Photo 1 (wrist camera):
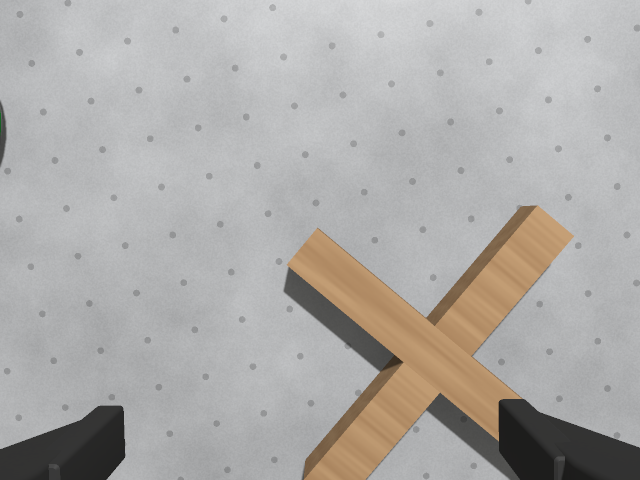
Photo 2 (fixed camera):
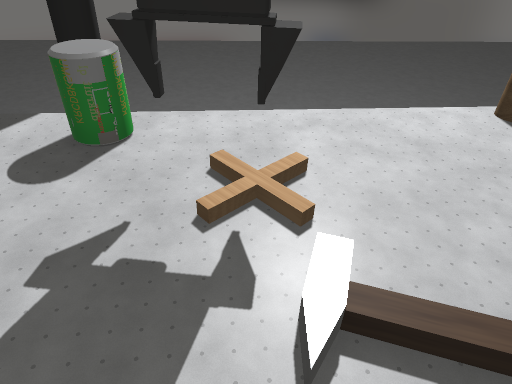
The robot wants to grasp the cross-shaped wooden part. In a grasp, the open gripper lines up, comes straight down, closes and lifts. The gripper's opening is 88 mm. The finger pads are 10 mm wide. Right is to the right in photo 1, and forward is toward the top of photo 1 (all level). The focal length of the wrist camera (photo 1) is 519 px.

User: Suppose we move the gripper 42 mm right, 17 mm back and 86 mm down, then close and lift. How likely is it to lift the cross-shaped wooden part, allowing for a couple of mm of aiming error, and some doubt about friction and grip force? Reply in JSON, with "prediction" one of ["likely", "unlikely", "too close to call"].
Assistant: {"prediction": "too close to call"}

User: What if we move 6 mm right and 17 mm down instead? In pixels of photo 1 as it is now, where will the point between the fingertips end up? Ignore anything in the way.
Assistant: (333, 403)

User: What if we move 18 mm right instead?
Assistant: (387, 429)

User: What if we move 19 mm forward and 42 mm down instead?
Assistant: (314, 315)

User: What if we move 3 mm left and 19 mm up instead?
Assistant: (291, 467)

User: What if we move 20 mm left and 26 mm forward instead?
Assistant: (224, 319)

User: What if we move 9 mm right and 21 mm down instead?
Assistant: (344, 398)
